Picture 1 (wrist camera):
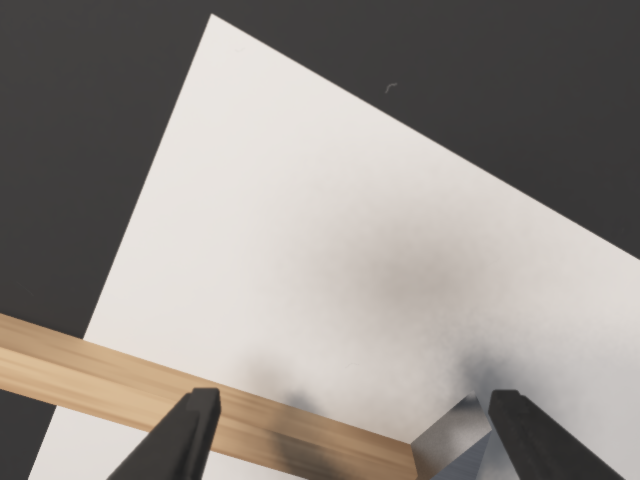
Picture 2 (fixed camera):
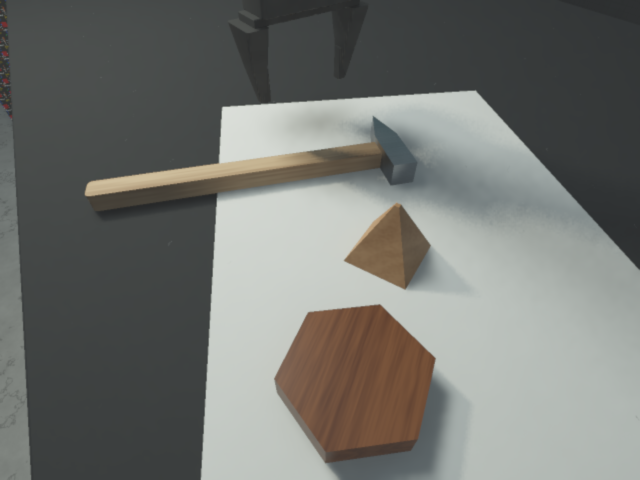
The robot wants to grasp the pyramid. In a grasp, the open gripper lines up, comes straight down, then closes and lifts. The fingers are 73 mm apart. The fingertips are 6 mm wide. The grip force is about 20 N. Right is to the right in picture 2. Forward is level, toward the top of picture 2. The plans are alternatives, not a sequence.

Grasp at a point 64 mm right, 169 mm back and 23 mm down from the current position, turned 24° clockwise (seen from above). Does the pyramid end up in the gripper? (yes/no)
no

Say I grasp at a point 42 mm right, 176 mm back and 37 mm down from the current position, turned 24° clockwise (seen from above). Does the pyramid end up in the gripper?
No

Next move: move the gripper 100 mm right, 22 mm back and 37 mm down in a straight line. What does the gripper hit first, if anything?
The hammer

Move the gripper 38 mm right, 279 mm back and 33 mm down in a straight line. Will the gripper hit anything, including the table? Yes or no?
Yes

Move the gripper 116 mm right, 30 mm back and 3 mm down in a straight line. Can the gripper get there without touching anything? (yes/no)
yes
